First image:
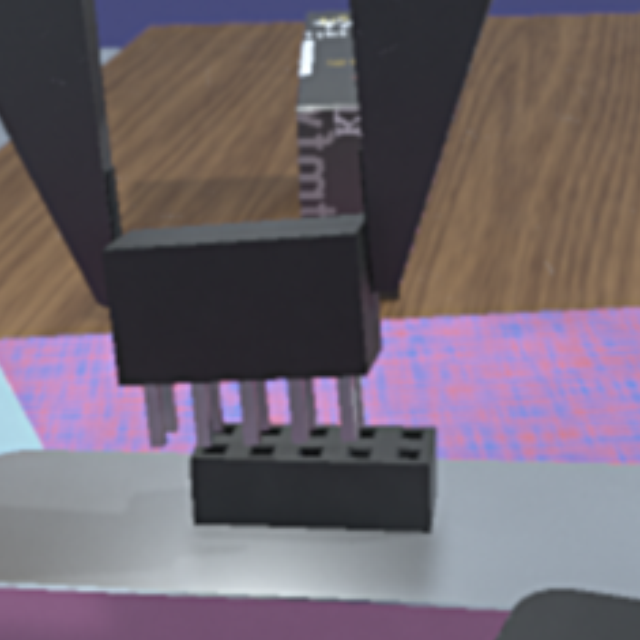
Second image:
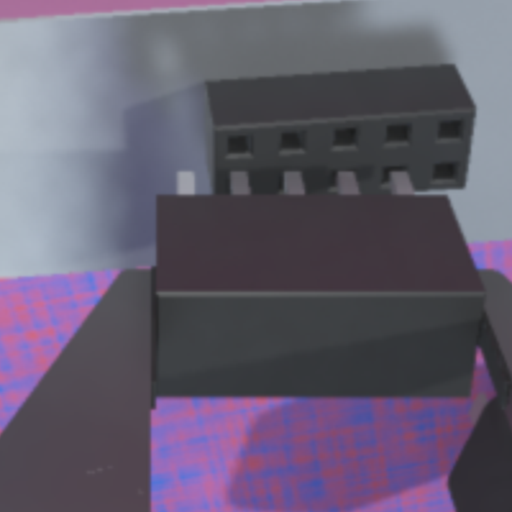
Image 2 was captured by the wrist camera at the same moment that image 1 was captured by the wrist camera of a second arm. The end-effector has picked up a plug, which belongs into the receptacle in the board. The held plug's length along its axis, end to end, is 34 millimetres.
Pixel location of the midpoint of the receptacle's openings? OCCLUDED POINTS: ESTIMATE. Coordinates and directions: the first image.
(313, 441)
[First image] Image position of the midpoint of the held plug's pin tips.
(257, 435)
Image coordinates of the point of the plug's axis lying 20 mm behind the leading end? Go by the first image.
(246, 318)
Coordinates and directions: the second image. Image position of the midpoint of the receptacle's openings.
(343, 160)
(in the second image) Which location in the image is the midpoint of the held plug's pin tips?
(290, 200)
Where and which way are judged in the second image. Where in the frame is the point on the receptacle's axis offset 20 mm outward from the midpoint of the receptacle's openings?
(372, 248)
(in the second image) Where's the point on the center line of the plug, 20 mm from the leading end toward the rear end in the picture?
(304, 279)
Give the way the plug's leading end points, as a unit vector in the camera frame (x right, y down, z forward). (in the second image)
[0.00, -0.45, 0.89]
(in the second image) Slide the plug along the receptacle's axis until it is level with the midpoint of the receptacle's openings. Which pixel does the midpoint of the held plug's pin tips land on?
(287, 188)
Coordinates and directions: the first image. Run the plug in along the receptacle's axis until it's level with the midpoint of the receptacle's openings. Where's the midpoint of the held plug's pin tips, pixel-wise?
(258, 452)
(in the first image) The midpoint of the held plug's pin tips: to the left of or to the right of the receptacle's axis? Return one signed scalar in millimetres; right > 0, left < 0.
-9.2
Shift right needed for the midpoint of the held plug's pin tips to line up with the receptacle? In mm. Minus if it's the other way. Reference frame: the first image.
9.2
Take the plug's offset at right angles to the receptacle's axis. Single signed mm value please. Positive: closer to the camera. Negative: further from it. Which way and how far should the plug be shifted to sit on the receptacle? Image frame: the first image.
-3.3
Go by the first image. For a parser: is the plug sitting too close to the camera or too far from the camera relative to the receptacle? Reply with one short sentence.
It is too close to the camera.
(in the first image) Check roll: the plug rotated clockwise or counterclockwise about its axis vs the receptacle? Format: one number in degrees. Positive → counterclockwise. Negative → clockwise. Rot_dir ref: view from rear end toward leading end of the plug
-2
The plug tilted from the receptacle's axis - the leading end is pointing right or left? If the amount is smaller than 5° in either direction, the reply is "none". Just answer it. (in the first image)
none
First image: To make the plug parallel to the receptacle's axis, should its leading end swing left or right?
Left
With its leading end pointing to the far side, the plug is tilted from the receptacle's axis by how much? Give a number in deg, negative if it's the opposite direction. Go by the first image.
-8
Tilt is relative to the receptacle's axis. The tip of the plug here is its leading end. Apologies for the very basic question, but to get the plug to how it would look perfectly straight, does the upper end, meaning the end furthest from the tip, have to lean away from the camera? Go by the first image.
No
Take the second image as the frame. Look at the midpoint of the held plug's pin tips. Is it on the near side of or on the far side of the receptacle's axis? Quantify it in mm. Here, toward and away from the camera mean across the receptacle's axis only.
Far side, 2.4 mm
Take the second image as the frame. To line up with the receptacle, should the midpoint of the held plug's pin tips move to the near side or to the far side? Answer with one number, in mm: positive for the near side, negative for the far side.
2.4
